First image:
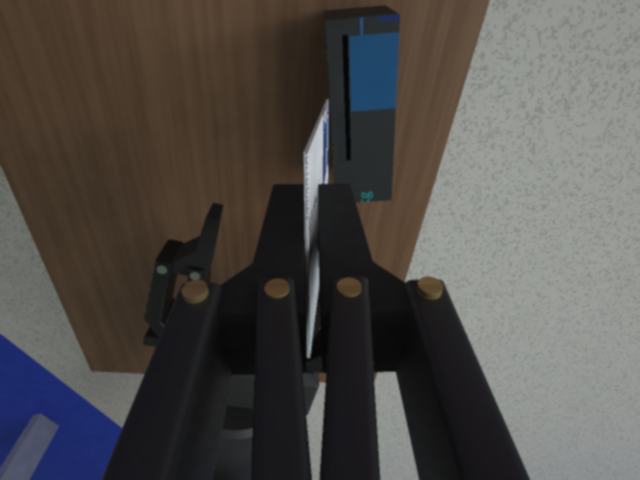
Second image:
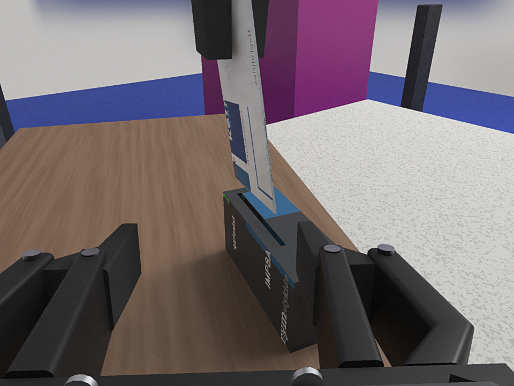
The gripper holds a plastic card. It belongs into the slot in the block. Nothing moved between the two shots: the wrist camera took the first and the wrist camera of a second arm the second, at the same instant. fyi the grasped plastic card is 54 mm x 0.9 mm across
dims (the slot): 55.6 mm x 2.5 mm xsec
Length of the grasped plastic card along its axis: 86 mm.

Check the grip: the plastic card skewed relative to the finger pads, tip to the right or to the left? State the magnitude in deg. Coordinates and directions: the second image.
5° right
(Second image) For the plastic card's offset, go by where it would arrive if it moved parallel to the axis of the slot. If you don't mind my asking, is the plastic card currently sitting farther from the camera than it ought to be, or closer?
closer
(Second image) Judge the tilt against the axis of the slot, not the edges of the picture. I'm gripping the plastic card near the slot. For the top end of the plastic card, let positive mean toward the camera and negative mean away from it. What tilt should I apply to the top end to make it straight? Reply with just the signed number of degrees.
8
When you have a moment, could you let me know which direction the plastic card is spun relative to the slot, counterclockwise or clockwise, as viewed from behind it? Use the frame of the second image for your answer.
Clockwise
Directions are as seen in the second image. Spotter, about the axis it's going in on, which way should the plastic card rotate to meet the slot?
Counterclockwise
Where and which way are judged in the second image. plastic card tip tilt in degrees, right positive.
7
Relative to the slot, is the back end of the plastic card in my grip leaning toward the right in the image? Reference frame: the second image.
No
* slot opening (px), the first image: (347, 103)
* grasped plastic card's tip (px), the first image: (326, 165)
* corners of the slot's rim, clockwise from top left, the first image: (341, 34), (348, 34), (351, 160), (346, 160)
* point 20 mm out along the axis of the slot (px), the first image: (350, 118)
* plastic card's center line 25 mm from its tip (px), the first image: (323, 184)
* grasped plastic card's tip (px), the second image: (253, 193)
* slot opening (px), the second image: (258, 216)
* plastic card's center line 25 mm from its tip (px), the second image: (245, 136)
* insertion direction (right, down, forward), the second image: [0.00, 0.89, 0.46]
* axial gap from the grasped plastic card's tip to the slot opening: 24.4 mm
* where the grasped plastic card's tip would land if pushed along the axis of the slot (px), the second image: (253, 239)
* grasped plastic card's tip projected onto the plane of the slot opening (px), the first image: (325, 143)
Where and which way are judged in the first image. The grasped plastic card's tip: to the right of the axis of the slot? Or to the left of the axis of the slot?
left
